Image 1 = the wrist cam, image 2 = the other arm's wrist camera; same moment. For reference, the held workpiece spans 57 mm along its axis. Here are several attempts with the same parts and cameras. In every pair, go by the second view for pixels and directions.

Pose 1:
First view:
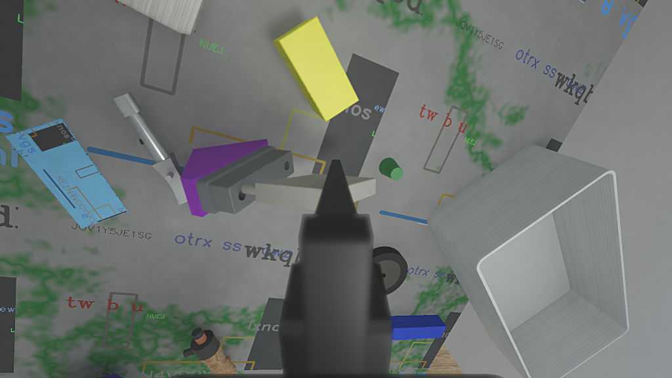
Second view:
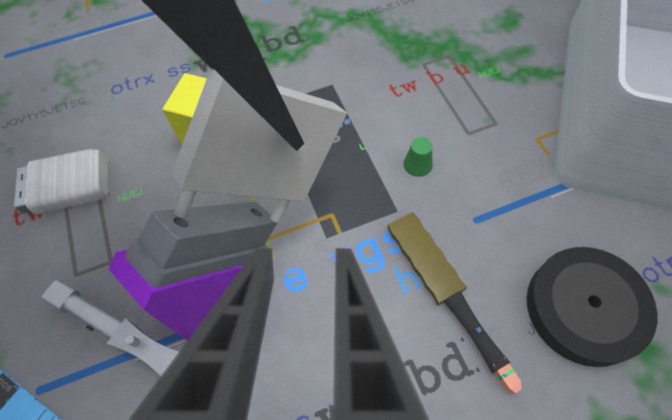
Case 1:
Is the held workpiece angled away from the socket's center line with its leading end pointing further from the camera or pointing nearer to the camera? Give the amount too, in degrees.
0°

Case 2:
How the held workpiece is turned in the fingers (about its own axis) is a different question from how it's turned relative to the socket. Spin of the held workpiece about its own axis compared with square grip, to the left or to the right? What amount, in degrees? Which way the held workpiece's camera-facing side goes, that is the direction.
15° left

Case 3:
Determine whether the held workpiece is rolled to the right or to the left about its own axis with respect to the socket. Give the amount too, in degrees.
17° left
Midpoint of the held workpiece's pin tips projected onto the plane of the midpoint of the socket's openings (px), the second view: (229, 222)

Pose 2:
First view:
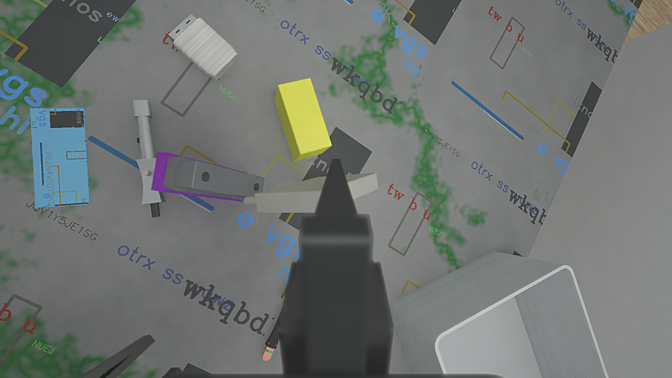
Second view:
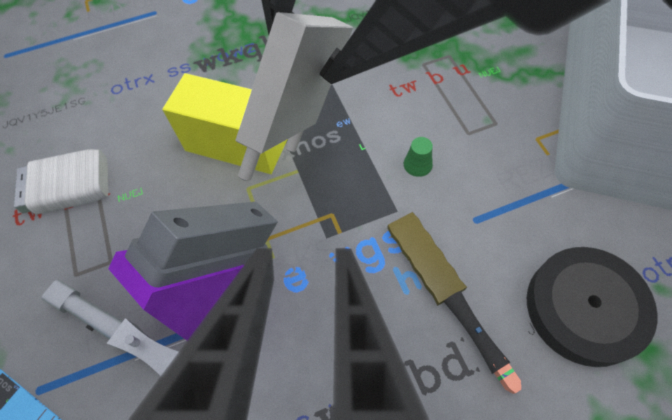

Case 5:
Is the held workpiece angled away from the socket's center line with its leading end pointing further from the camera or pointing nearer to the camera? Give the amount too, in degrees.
3° further

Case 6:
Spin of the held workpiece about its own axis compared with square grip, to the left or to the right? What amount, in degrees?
11° left

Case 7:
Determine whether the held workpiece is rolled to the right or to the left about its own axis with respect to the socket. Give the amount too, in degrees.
18° right
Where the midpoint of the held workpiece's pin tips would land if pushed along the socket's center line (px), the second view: (236, 222)

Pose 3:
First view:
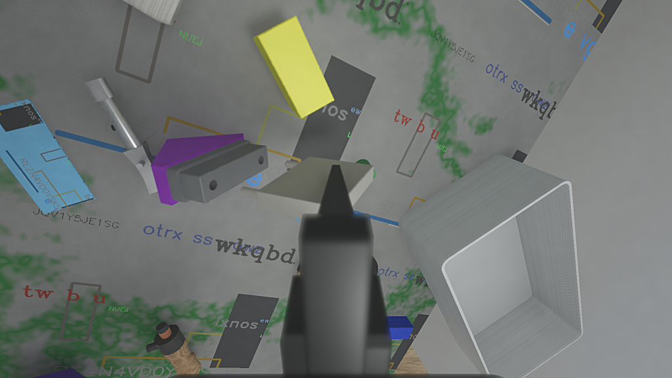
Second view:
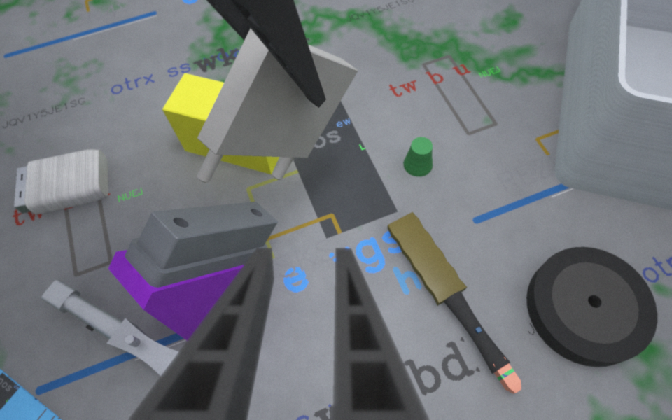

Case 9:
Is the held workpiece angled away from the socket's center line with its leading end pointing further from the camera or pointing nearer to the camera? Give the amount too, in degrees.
0°

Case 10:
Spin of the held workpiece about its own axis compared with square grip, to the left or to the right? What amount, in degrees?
0°

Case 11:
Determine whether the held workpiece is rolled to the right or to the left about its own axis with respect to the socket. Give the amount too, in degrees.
0°
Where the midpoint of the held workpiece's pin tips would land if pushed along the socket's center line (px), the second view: (222, 217)

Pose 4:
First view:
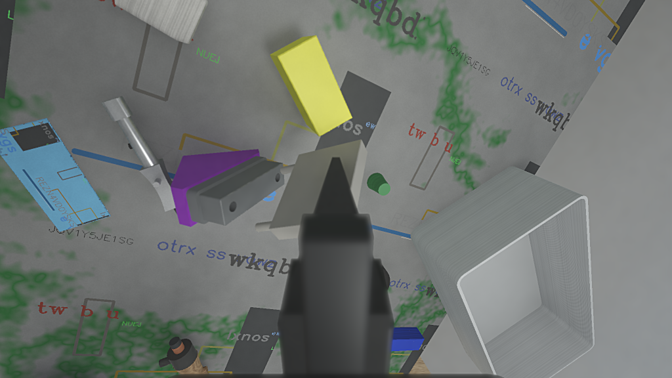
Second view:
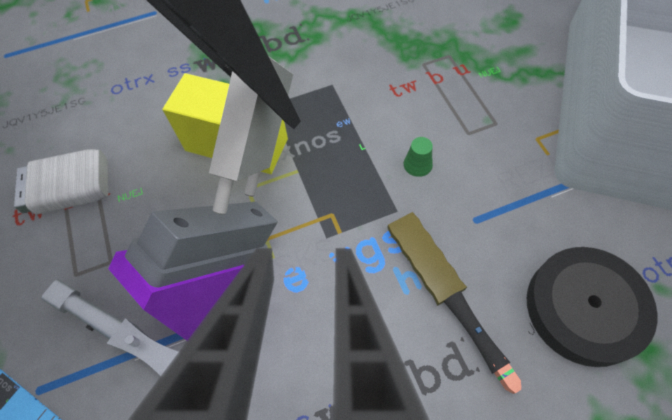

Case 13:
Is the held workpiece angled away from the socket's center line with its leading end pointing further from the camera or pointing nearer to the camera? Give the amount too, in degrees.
13° nearer

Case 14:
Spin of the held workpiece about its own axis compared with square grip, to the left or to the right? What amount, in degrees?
25° right

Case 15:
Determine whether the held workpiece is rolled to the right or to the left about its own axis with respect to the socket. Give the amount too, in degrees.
25° right
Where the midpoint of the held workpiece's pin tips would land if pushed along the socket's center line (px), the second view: (226, 220)

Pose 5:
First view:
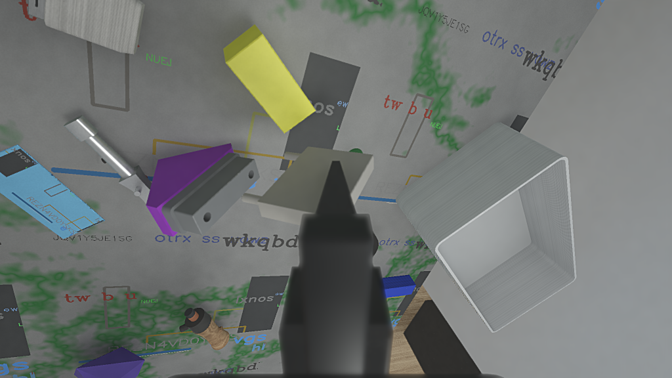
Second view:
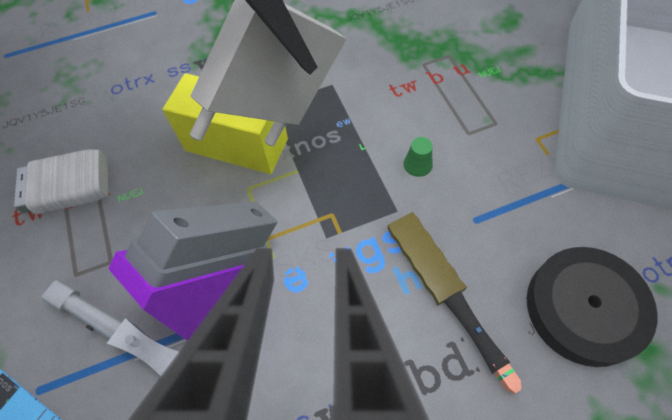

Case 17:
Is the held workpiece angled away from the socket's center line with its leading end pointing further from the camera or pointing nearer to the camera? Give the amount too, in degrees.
0°

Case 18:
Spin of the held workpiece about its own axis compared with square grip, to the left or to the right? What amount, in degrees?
13° right

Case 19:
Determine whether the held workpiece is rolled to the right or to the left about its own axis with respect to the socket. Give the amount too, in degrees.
1° left
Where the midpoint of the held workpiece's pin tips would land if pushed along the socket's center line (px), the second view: (208, 193)

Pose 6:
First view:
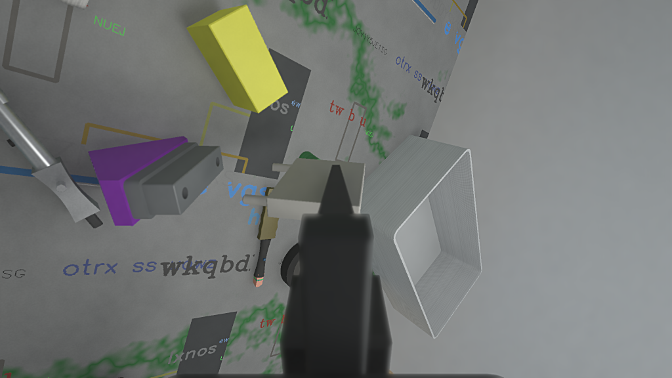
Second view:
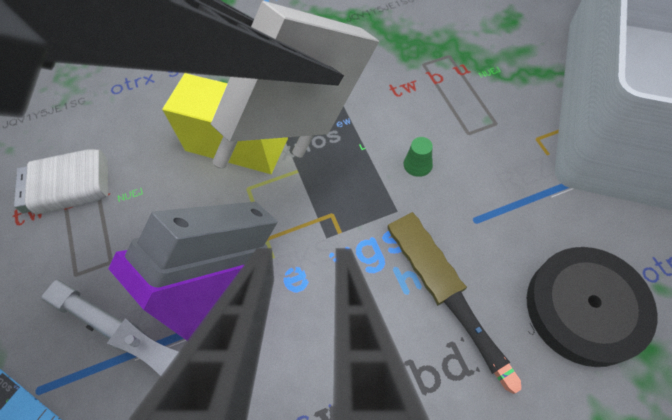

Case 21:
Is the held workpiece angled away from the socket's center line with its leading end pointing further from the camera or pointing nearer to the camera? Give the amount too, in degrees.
7° further

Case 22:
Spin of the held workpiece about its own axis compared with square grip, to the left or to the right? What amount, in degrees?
0°

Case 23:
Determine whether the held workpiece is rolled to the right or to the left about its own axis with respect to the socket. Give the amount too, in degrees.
0°
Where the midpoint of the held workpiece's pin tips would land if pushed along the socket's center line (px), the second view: (227, 221)
